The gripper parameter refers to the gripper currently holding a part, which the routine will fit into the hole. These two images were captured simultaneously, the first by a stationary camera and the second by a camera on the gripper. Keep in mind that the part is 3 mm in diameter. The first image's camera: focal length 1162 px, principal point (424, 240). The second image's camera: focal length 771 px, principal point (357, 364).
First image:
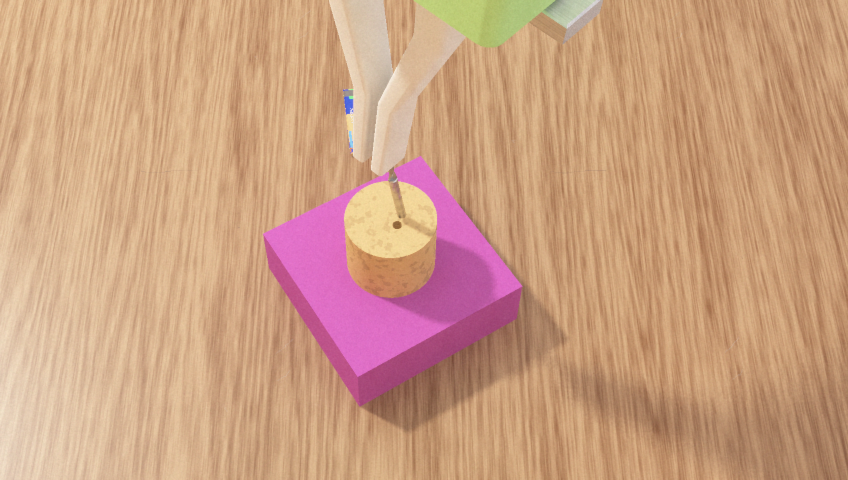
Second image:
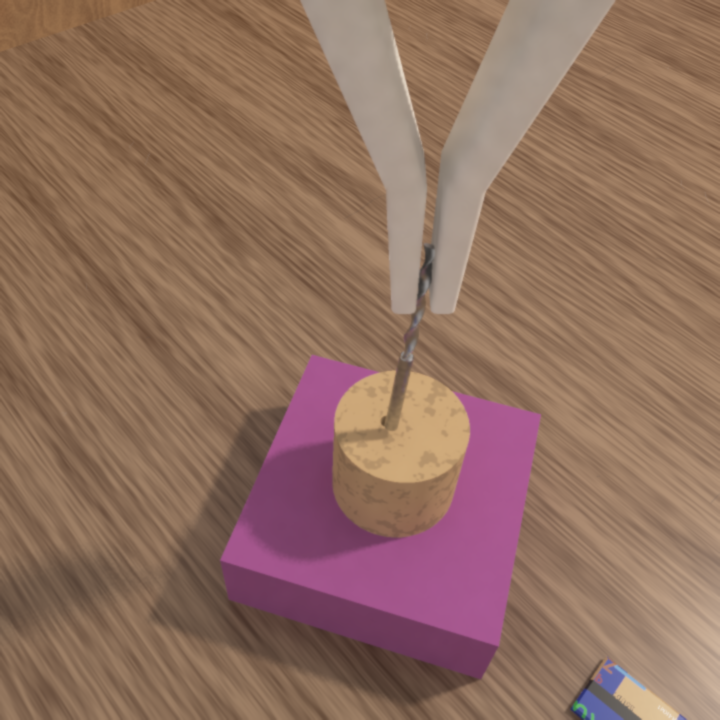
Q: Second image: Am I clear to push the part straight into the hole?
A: No. Swing the part's rear end 3° left and 7° towards the camera, pivoting on its leading end. Shift the part 1.0 mm left and 2.8 mm away from the camera. Then push it straight in.
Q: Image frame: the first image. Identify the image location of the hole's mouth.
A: (397, 225)
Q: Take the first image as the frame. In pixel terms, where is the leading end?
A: (401, 215)
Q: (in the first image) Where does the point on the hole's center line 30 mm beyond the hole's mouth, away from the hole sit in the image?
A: (397, 171)
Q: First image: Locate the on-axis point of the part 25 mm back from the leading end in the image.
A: (391, 173)
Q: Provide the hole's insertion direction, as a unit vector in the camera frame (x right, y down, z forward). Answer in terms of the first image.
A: [-0.02, 0.54, 0.84]
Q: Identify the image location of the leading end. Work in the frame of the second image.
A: (390, 426)
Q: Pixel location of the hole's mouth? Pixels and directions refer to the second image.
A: (387, 421)
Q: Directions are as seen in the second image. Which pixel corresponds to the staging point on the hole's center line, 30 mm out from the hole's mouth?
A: (398, 334)
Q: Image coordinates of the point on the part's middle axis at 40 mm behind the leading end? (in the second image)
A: (422, 286)
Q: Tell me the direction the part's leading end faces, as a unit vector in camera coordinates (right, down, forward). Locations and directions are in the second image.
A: [-0.12, 0.72, 0.69]
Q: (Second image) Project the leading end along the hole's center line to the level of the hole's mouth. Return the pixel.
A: (390, 432)
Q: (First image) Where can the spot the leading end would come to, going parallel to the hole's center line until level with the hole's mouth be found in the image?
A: (401, 218)
